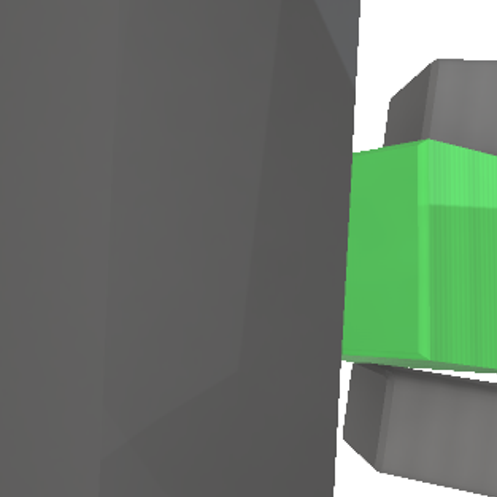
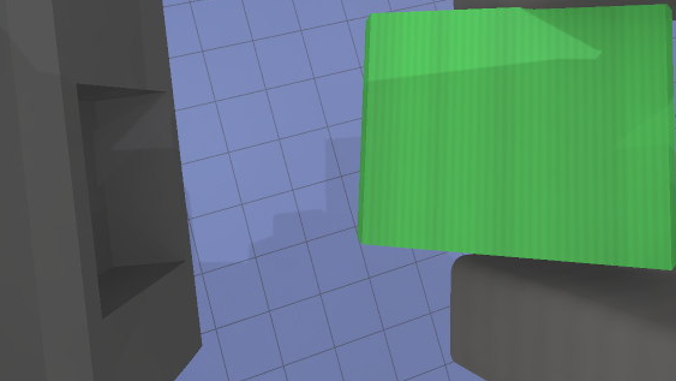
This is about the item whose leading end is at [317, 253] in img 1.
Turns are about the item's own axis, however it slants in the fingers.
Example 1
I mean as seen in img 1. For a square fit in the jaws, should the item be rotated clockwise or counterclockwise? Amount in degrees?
8° clockwise
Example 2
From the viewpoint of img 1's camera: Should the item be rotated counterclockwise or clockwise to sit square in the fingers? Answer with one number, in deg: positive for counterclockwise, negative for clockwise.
-8
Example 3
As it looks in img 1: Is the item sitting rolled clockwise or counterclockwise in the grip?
Counterclockwise
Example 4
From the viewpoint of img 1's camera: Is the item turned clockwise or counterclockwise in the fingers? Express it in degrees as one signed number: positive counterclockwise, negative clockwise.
8
